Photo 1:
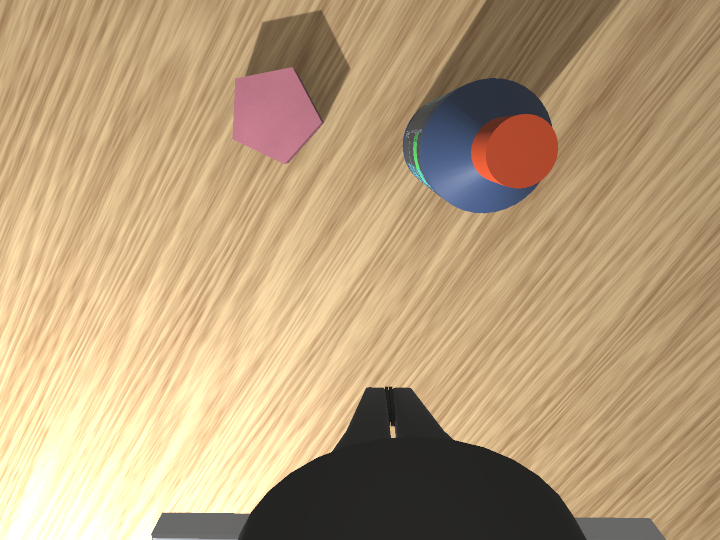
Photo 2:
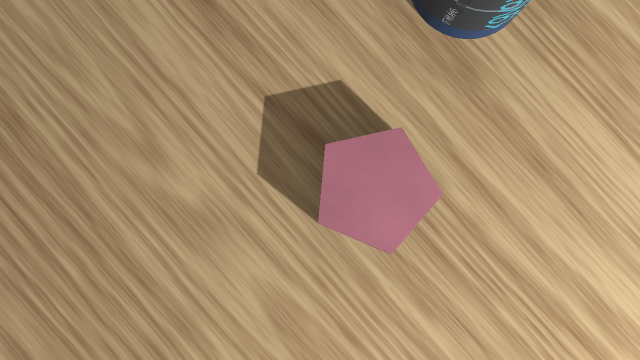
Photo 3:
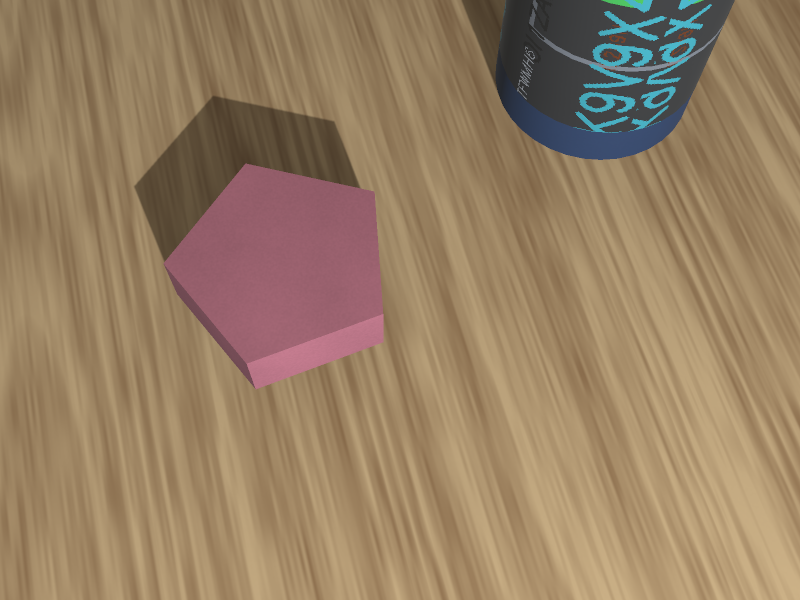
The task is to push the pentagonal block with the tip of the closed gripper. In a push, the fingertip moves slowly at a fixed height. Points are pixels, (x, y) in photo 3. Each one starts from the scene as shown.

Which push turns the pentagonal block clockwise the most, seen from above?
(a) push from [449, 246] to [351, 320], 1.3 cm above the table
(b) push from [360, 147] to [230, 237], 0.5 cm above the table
(a)

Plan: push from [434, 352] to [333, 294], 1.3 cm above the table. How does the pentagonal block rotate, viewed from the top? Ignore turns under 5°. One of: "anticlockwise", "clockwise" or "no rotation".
no rotation

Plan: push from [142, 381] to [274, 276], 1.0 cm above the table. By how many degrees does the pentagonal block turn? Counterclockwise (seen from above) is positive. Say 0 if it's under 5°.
0
